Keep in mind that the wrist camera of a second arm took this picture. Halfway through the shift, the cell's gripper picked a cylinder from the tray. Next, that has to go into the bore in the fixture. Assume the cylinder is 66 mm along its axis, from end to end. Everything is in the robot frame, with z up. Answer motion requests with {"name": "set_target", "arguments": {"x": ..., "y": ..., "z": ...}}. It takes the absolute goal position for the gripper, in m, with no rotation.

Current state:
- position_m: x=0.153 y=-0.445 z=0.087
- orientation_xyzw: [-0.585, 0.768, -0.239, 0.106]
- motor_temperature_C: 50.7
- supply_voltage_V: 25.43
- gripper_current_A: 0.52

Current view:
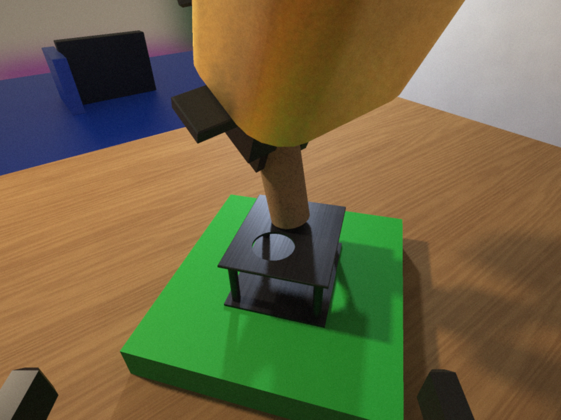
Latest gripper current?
0.52 A
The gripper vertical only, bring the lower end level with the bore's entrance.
{"name": "set_target", "arguments": {"x": 0.153, "y": -0.445, "z": 0.084}}
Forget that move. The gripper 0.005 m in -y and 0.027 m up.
{"name": "set_target", "arguments": {"x": 0.153, "y": -0.450, "z": 0.114}}
